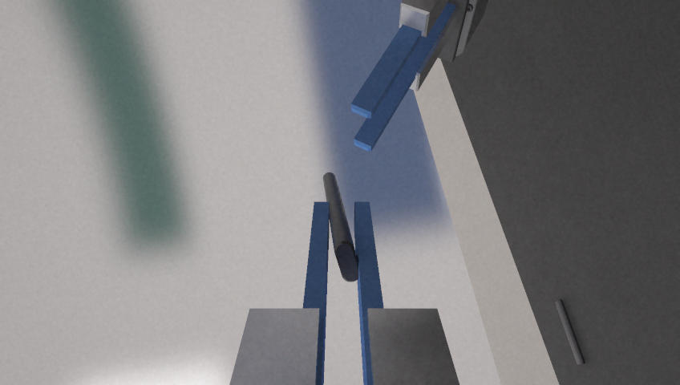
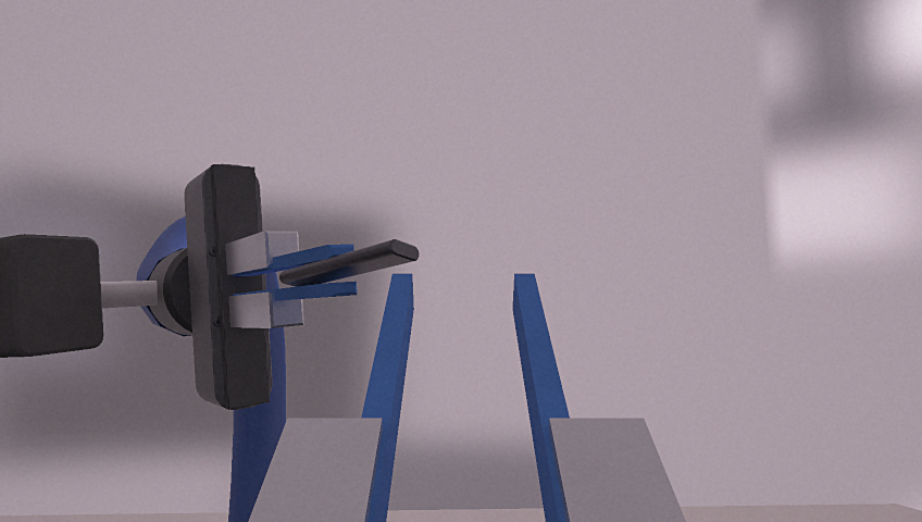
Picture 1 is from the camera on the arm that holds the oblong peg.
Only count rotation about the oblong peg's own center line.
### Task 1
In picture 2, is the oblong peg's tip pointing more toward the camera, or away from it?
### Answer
toward

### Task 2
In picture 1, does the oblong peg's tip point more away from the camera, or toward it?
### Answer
away

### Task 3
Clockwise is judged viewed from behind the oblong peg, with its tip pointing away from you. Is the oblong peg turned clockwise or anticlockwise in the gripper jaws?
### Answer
anticlockwise
